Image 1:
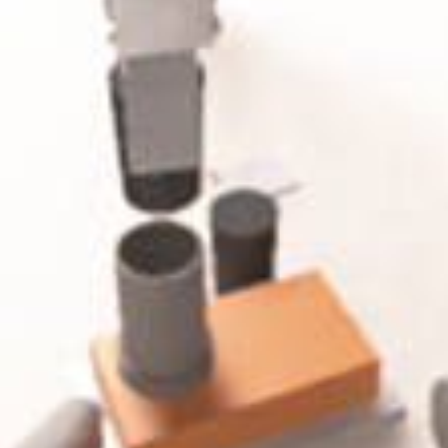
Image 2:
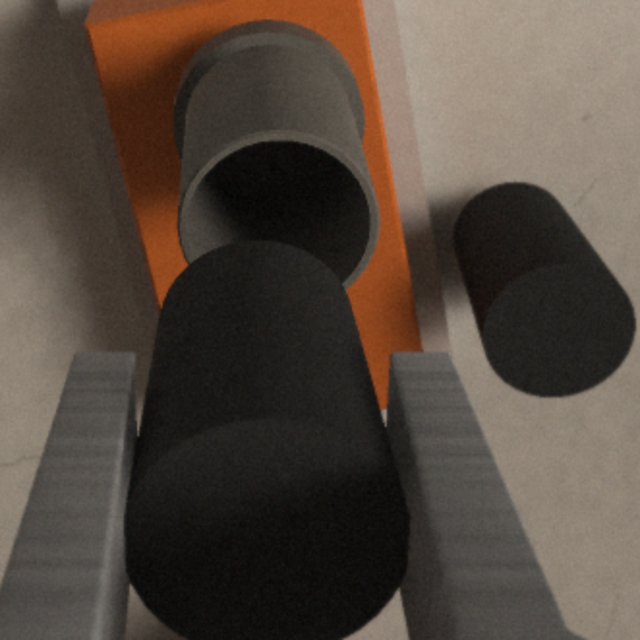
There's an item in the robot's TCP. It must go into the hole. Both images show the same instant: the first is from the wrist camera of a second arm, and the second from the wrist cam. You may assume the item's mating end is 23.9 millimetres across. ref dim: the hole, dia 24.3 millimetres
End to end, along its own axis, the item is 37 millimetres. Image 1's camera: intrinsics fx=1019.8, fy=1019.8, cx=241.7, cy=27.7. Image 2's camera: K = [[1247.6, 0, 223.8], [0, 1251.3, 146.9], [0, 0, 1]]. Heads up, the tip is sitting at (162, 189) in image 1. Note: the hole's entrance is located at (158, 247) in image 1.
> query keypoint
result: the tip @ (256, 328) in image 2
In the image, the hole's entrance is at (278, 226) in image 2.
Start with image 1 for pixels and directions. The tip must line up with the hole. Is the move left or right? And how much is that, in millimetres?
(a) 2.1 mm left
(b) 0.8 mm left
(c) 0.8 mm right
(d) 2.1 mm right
a

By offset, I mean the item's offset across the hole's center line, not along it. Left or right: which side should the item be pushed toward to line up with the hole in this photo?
left

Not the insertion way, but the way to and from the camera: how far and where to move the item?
3.3 mm farther from the camera

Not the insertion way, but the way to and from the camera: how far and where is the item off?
3.3 mm too close to the camera
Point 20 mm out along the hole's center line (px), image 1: (155, 193)
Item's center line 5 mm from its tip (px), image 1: (161, 174)
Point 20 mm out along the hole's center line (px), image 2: (285, 298)
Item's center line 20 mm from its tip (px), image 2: (261, 429)
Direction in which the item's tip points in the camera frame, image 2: [0.00, -0.36, 0.93]
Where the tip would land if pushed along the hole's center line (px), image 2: (252, 238)
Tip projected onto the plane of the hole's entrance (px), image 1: (166, 255)

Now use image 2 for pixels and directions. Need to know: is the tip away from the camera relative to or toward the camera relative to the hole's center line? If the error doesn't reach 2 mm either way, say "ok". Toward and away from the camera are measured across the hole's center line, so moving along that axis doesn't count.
ok

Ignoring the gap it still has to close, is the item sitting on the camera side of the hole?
No
